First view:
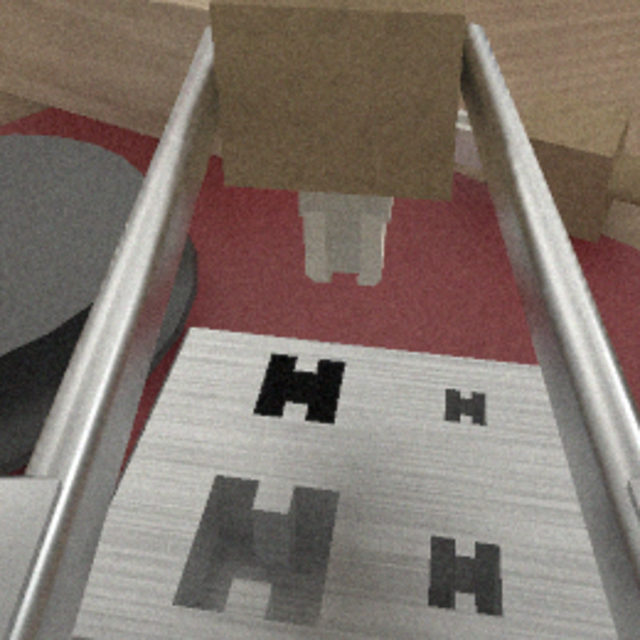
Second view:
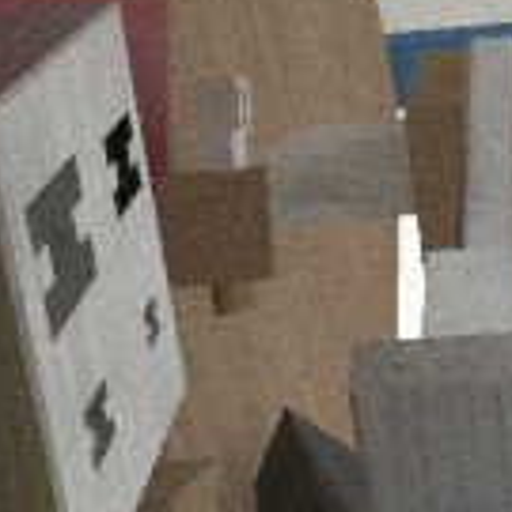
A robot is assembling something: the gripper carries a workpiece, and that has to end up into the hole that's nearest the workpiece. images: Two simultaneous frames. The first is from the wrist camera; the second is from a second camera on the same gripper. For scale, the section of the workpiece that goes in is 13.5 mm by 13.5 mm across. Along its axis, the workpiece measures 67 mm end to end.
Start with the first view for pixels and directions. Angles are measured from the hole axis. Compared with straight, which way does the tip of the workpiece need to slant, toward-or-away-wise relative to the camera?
Toward the camera
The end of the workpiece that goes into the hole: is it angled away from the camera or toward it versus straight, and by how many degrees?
Away from the camera, 2°
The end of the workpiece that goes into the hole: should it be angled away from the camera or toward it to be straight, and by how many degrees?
Toward the camera, 2°
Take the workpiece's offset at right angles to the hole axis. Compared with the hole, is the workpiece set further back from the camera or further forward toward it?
Further back
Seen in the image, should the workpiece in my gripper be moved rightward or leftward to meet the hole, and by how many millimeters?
Leftward, 9.0 mm
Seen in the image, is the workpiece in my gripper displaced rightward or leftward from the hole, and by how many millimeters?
Rightward, 9.0 mm
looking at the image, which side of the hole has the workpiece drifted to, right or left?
right
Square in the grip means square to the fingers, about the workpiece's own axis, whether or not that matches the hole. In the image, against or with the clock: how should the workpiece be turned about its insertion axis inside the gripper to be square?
against the clock
